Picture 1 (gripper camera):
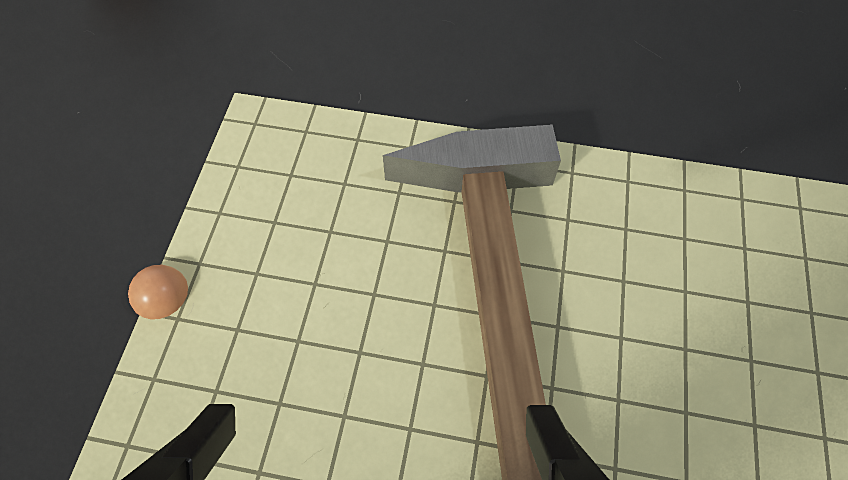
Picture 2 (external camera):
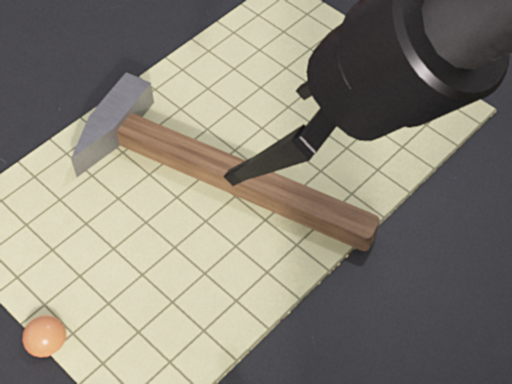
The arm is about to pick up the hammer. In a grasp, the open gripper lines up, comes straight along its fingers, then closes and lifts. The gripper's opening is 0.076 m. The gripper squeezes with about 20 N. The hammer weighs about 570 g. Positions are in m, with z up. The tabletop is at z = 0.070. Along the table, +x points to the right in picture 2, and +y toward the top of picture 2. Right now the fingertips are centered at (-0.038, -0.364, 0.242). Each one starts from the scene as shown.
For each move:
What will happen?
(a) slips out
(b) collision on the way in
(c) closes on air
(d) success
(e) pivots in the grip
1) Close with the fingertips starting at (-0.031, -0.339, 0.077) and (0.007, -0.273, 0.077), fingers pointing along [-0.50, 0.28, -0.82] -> e
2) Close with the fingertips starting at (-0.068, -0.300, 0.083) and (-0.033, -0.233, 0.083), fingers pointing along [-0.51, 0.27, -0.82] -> e
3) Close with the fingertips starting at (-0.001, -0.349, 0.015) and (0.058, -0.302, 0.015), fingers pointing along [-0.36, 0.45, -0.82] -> b
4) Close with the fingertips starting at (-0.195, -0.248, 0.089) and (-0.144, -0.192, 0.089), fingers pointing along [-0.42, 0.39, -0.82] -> b
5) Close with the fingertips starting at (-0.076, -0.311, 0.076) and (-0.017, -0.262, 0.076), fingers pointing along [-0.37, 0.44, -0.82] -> e
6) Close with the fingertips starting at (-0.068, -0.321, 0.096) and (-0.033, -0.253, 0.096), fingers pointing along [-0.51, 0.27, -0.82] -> c
